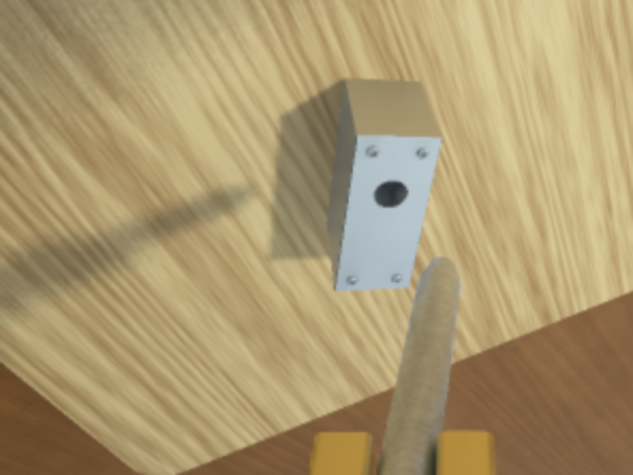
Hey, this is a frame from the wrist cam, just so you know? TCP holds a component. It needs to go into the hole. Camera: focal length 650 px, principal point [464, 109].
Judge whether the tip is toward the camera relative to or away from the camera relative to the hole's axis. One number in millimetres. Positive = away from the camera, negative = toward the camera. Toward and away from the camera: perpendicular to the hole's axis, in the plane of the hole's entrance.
-10.1
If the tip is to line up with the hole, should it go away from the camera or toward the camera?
away
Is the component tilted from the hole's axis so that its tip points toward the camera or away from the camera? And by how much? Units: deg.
away, 8.1°
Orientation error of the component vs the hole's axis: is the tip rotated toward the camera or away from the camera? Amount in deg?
away, 8.1°
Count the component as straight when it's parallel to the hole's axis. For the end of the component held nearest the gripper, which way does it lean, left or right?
left
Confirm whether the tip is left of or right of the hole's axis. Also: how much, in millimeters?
right, 8.8 mm
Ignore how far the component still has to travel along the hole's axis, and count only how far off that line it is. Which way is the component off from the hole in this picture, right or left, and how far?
Right, 8.8 mm
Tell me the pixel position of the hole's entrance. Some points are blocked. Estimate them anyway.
[390, 194]
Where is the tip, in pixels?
[442, 266]
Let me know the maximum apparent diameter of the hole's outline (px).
35 px
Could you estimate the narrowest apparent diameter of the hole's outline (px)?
26 px
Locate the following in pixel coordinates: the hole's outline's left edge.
[373, 199]
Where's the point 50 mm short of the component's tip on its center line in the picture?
[411, 444]
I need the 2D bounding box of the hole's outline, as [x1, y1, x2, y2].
[373, 180, 408, 207]
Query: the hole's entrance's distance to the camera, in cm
21.3 cm
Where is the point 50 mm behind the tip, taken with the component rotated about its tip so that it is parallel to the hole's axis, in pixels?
[498, 450]
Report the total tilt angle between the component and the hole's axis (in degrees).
20.1°
